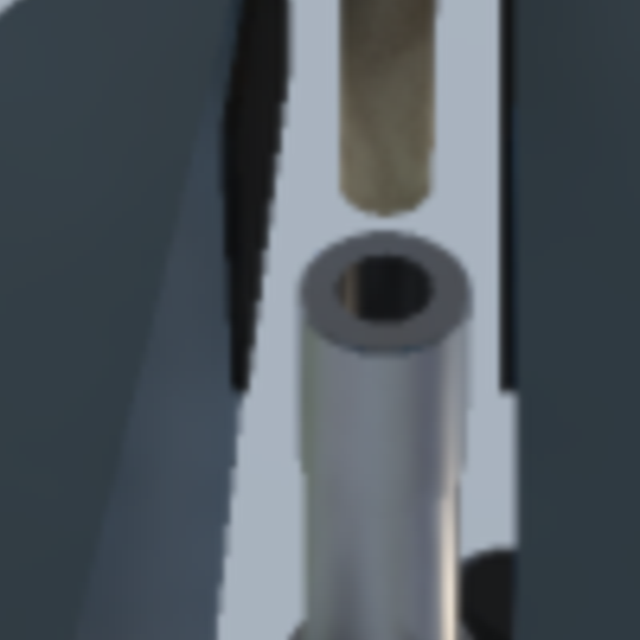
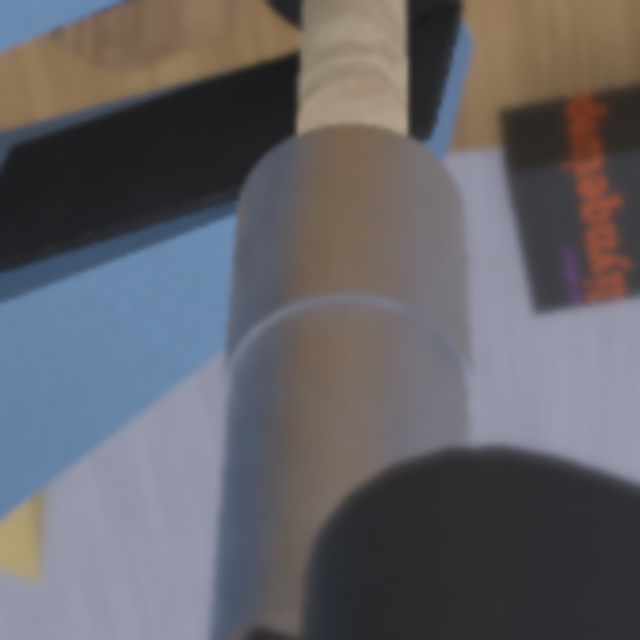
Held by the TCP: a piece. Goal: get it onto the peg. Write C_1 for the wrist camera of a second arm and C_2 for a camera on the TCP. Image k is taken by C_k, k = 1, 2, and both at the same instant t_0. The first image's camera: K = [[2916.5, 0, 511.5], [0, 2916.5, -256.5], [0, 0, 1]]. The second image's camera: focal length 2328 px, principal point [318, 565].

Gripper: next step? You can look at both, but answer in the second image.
It's lined up and straight, so guide it straight on.
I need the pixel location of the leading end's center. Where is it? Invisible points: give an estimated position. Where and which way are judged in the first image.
[384, 288]
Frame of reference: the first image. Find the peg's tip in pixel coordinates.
[386, 184]
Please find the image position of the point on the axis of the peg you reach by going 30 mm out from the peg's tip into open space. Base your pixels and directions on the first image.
[381, 536]
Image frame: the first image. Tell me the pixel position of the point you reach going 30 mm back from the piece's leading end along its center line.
[380, 622]
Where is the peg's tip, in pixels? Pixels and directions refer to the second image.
[352, 129]
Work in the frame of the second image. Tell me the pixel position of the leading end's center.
[351, 220]
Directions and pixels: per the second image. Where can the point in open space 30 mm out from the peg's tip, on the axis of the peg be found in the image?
[346, 518]
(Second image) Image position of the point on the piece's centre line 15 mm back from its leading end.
[347, 415]
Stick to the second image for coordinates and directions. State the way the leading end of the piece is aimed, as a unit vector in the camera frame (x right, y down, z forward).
[0.02, -0.65, 0.76]
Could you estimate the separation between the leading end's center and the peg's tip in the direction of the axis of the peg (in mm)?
8 mm
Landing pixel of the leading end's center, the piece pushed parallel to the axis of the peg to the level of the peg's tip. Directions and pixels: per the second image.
[352, 129]
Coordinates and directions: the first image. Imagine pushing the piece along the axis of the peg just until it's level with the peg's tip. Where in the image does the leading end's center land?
[386, 184]
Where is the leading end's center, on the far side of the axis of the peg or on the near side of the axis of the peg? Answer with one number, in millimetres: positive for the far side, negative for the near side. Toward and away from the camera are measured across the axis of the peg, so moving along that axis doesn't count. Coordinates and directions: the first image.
0
